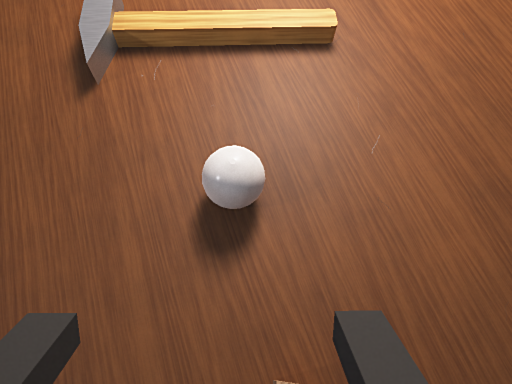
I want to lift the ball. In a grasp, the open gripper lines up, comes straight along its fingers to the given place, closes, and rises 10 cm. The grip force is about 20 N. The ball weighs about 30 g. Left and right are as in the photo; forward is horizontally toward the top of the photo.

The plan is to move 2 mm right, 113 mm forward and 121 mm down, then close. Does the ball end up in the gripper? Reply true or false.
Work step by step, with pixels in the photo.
Open fingertips: (185, 174) and (284, 174)
Their height above the table: 29 mm
Way in: clear.
The fingers overlap it by 18 mm from their tips.
Width at the pads: 43 mm
Once gripped, the pads press on it about 15° from head-on.
Weight: about 30 g
Center of mass: (233, 177)
The pads can hold that.
Answer: true
